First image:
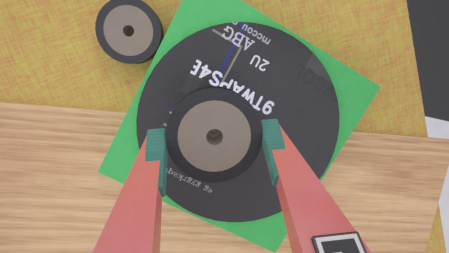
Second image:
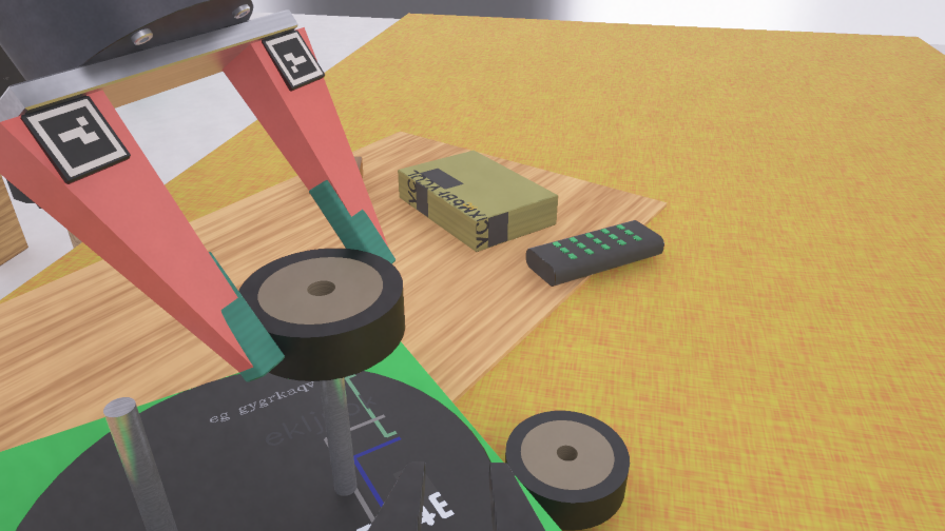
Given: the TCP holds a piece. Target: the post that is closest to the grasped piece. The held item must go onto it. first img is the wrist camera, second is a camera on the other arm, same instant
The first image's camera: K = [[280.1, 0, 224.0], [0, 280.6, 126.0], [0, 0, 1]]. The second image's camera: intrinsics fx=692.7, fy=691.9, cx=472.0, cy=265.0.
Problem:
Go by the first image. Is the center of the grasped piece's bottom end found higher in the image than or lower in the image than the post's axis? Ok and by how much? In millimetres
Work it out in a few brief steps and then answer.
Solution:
Leading end at (213, 129), post at (213, 129)
Gap along the axis ≈ 3.0 mm
Pushed straight on, it lands at (213, 128)
Its miss has a component of 1.1 px up in the image
Scale that way ≈ 1.75 px/mm
Offset = 1.1 / 1.75 = 0.6 mm
Answer: 0.6 mm higher
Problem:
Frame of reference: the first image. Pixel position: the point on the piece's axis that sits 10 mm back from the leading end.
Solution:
(214, 134)
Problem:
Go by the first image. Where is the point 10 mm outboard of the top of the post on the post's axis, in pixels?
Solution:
(214, 134)
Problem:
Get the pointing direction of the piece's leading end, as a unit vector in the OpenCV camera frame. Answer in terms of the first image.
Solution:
[-0.08, -0.21, 0.97]
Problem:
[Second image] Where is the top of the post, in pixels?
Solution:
(326, 339)
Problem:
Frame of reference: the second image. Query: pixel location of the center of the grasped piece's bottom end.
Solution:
(327, 331)
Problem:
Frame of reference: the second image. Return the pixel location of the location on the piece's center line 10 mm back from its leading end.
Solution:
(323, 304)
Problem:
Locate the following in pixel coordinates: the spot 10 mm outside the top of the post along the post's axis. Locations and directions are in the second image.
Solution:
(322, 312)
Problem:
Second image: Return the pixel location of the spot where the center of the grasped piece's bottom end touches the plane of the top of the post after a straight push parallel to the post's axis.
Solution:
(328, 339)
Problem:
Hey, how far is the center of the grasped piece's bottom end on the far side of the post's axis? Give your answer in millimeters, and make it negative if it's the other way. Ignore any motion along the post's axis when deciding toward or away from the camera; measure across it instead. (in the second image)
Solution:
-0.4
